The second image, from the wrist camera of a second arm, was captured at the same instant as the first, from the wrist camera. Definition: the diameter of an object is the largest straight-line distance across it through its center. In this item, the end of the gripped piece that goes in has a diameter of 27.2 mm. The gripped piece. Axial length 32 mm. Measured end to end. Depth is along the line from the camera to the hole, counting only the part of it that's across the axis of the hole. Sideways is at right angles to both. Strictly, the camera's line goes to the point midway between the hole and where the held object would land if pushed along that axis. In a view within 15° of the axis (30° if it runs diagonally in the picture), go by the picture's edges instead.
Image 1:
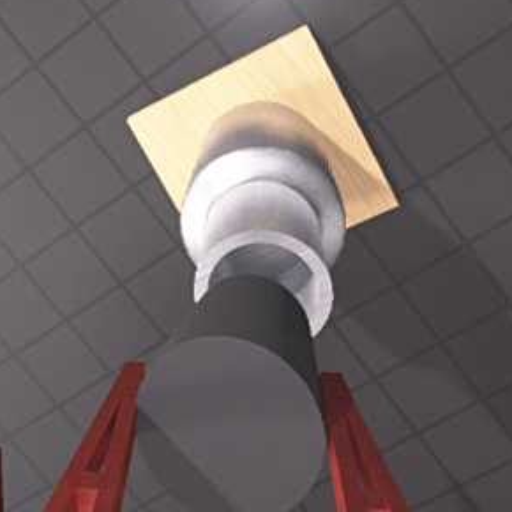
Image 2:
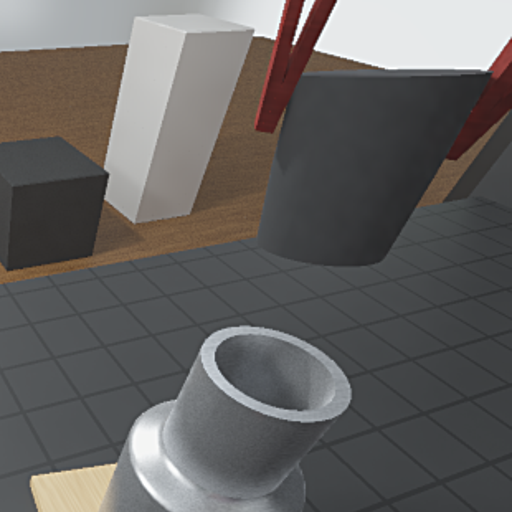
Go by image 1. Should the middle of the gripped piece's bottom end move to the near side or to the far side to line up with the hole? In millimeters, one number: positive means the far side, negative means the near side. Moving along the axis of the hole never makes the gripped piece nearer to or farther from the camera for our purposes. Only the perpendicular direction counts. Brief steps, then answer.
Image 1: leading end at (250, 332), hole at (262, 293)
Image 2: leading end at (317, 246), hole at (273, 369)
Let g be the gap along the axis, d the offset away from image 1's camera, and s the offset to the right in image 1
s ≈ -2.5 mm
In image 1 it looks 7.6 mm out along the axis: 0.52 g + 0.85 d + 0.01 s = 7.6
In image 2 it looks 27.6 mm out along the axis: 0.82 g - 0.52 d + 0.23 s = 27.6
Solving: g = 28.9 mm, d = -8.7 mm
So: 8.7

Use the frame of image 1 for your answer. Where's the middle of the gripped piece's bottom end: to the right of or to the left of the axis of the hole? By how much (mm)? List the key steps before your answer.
Leading end at (250, 332), hole at (262, 293)
Gap along the axis ≈ 28.8 mm
Pushed straight in, it lands at (252, 261)
Its miss has a component of 10.2 px left
Scale that way ≈ 4.01 px/mm
Offset = 10.2 / 4.01 = 2.5 mm
So: 2.5 mm left

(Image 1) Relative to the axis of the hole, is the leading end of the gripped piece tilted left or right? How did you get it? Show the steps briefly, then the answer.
Leading end at (250, 332)
30 mm back along its center line: (228, 422)
If it were straight, that would be at (247, 453)
The difference has a component of 19.7 px left
At about 6.56 px/mm, that's 19.7 / 6.56 = 3.0 mm
Its rear end leans asin(3.0 / 30) = 6° that way, so its leading end points right
So: Right

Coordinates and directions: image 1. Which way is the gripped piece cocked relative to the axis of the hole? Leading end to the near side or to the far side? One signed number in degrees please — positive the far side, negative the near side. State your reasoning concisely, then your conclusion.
Leading end at (250, 332)
30 mm back along its center line: (228, 422)
If it were straight, that would be at (247, 453)
The difference has a component of 26.6 px to the near side
At about 5.56 px/mm, that's 26.6 / 5.56 = 4.8 mm
Its rear end leans asin(4.8 / 30) = 9° that way, so its leading end points to the far side
So: 9
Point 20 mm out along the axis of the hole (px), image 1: (262, 343)
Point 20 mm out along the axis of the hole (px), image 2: (315, 303)
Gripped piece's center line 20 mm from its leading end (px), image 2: (357, 146)
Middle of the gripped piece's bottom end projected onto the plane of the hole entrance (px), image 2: (258, 345)

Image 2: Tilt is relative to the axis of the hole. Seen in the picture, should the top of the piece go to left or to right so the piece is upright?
right

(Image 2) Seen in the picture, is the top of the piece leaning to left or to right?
left
